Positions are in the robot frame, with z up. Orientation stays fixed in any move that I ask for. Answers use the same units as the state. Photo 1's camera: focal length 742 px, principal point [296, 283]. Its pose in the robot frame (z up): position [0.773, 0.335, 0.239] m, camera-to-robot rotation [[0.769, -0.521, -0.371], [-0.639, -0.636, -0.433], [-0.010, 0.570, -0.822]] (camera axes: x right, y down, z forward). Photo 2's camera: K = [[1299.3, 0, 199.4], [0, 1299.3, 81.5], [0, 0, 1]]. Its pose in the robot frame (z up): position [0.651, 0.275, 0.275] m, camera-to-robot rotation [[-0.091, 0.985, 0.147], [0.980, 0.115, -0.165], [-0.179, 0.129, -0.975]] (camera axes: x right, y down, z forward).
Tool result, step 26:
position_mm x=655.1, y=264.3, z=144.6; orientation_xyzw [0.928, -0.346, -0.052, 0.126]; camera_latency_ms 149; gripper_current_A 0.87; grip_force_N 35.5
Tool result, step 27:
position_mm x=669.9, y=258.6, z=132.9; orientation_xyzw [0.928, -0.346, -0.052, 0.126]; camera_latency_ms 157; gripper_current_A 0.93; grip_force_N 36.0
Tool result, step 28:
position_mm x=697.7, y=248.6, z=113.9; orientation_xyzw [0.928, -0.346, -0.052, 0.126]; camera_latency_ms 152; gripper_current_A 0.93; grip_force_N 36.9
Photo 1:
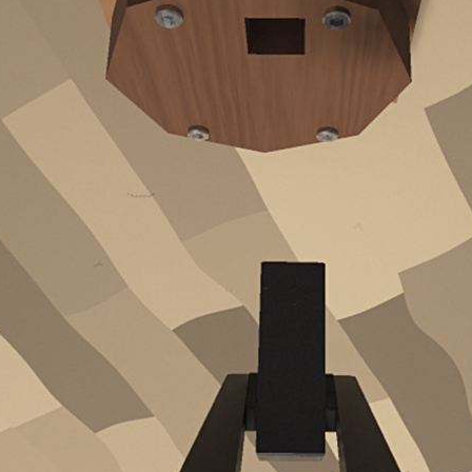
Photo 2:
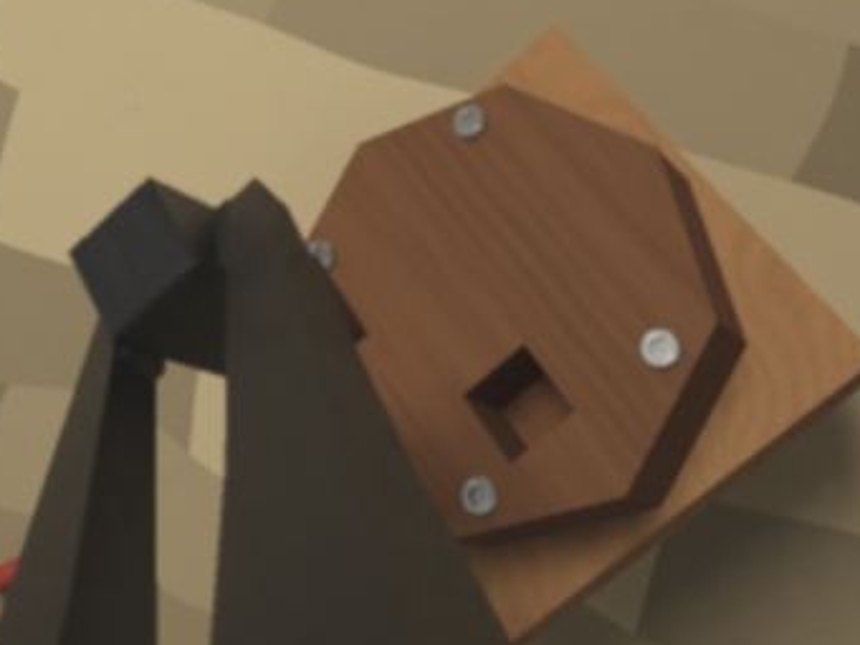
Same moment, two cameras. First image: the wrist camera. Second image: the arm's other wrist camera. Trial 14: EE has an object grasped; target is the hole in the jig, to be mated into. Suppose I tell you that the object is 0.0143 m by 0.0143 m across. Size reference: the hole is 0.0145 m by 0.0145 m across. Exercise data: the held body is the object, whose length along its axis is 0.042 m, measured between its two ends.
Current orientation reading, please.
[0.928, -0.346, -0.052, 0.126]
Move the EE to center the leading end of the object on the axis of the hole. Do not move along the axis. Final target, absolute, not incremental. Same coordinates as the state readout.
x=697.1, y=255.7, z=117.7
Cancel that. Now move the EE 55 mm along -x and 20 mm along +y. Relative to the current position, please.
x=-55.0, y=20.0, z=0.0
